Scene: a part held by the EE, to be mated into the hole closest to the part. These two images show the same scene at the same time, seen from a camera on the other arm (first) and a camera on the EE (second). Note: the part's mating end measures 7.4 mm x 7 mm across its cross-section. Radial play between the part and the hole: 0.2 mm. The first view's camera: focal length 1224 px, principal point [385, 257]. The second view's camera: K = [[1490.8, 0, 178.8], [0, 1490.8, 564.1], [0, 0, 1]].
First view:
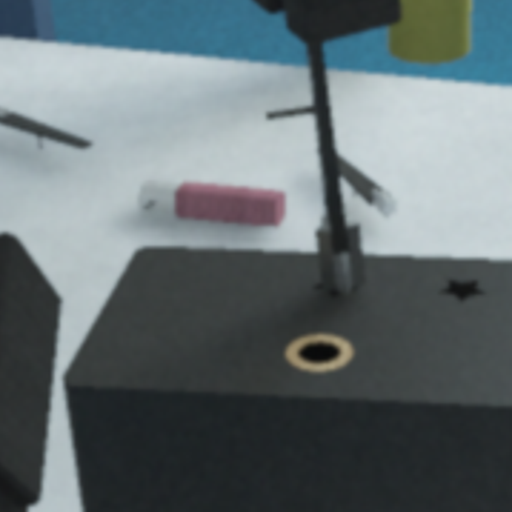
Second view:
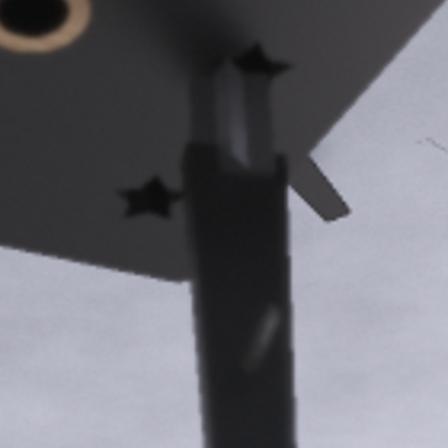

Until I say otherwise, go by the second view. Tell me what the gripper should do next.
Tilt the part's rear end 6° away from the viewer, pivoting on its tip. Twist it 14° clockwise, as seen from its rear end. Shift the part 2 mm to the right. Then slide it straight in.
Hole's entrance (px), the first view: [336, 284]
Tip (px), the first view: [343, 283]
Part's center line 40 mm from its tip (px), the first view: [316, 61]
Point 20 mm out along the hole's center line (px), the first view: [334, 175]
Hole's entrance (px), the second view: [249, 72]
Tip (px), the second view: [229, 86]
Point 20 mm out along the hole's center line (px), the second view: [269, 256]
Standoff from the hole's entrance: 1 mm
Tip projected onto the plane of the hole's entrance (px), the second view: [228, 78]
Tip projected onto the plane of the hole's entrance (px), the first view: [343, 288]
